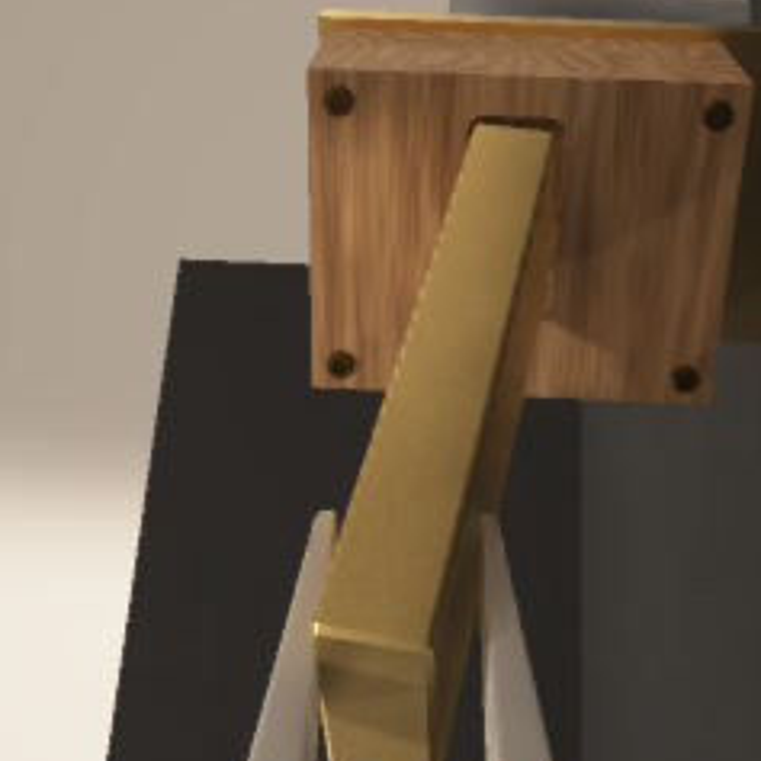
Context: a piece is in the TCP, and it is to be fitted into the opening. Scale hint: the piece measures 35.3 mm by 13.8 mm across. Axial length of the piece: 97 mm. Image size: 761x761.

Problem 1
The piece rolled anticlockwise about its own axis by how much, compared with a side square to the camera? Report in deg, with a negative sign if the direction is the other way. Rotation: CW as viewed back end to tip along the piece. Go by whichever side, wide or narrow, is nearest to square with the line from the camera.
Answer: +10.0
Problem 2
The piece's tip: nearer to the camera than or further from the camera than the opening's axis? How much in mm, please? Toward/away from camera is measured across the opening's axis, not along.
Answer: nearer, 4.6 mm
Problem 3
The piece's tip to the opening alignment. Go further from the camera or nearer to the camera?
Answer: further
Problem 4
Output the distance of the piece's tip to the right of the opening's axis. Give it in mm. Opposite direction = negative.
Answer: +0.3
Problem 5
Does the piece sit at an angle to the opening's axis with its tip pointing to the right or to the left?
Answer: right
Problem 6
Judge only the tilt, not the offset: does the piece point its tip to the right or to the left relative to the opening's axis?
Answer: right
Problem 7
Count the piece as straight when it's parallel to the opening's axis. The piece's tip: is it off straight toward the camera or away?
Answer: Toward, by 17.6°.
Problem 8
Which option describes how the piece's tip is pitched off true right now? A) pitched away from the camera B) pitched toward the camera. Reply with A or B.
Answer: B
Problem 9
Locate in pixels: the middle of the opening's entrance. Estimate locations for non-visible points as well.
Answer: (512, 221)
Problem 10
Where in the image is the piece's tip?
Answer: (512, 210)
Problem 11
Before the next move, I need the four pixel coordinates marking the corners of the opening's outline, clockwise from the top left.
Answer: (467, 114), (568, 118), (553, 321), (459, 317)
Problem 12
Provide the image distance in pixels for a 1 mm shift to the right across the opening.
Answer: 5.6
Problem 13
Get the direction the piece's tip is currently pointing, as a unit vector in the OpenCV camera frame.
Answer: [0.21, -0.66, 0.72]
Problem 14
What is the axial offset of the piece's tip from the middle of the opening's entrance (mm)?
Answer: 6.4 mm
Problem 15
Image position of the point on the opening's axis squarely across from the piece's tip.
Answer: (512, 234)
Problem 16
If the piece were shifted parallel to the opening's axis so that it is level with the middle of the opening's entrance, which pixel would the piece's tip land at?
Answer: (512, 197)
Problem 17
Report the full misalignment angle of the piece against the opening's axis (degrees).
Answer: 20.7 degrees
